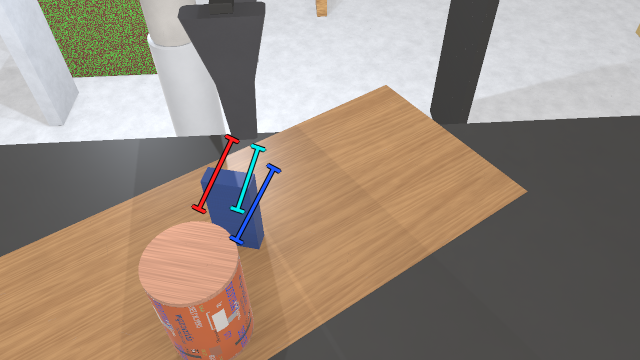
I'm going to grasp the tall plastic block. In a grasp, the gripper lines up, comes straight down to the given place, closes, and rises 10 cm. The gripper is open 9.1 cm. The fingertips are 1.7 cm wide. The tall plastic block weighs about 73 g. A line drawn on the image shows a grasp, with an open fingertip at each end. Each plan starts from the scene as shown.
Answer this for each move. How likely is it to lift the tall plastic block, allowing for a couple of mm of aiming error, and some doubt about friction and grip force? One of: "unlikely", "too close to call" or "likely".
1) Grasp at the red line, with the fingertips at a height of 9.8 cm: unlikely
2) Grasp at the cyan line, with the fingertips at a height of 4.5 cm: unlikely
